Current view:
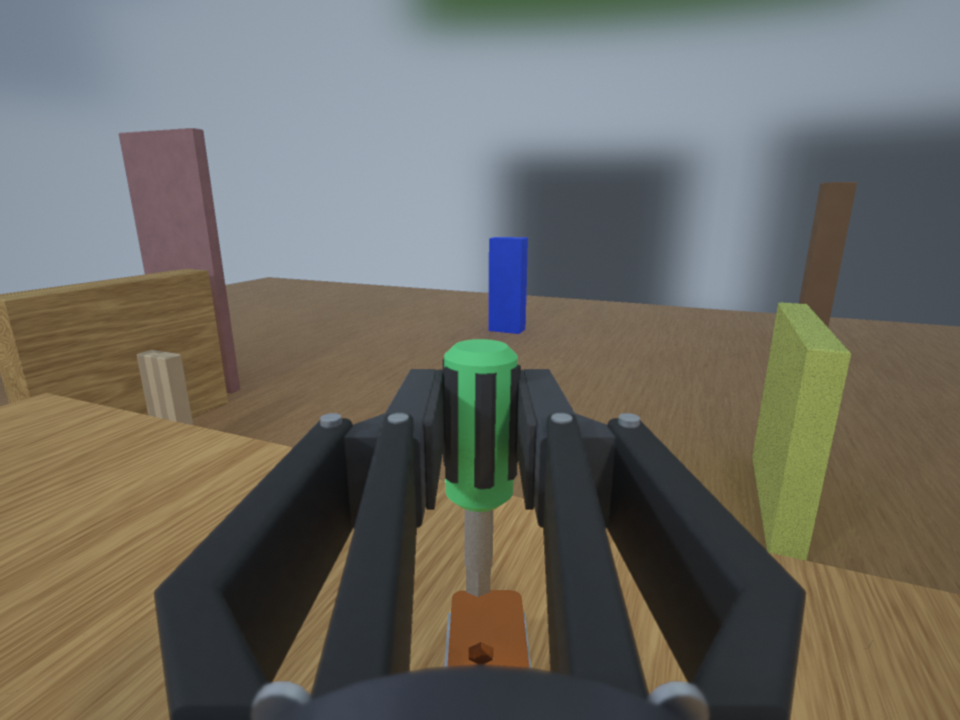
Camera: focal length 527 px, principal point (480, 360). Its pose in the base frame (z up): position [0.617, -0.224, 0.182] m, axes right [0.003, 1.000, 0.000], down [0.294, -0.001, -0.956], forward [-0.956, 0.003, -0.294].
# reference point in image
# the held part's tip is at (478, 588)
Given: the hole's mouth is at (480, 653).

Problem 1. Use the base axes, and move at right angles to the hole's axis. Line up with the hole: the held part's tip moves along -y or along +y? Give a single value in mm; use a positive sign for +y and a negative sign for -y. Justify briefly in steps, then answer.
Move right ≈ 0.9 mm, along [0.00, 1.00, 0.00]
Move to the far side ≈ -1.8 mm, along [-1.00, 0.00, 0.00]
y: 0.9 × 1.0 + -1.8 × 0.0 = 0.9 mm
Answer: +0.9
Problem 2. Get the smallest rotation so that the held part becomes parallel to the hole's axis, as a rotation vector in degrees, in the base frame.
[1, 1, 0]
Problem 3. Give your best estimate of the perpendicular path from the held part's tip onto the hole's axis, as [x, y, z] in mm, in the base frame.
[1.8, 0.9, 0.0]
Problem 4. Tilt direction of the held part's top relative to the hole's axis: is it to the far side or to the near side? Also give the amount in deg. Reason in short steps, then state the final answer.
Tip at (478, 588)
50 mm back along its center line: (479, 451)
If it were straight, that would be at (478, 453)
The difference has a component of 1.5 px to the far side
At about 1.51 px/mm, that's 1.5 / 1.51 = 1.0 mm
Its top leans asin(1.0 / 50) = 1° that way, so its tip points to the near side
Answer: 1 degree to the far side
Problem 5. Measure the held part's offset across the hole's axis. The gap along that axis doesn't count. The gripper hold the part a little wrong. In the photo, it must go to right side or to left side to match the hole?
Right side
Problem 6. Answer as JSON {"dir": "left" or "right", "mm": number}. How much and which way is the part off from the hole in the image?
{"dir": "left", "mm": 0.9}
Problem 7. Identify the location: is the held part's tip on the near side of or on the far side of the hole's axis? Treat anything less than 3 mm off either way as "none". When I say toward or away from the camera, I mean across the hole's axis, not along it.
none
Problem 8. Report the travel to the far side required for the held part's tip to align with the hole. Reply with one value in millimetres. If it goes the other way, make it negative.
-1.8
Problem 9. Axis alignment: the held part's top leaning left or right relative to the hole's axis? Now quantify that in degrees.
1 degree right
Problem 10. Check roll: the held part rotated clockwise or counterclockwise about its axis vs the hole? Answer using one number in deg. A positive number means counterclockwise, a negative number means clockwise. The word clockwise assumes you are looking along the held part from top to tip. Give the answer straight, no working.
0
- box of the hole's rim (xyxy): [468, 642, 493, 665]
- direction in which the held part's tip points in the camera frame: [-0.01, 0.96, 0.28]
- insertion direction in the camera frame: [0.00, 0.96, 0.29]
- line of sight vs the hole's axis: 44 degrees
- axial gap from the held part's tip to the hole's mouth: 25.5 mm
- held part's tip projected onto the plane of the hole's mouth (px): (478, 649)
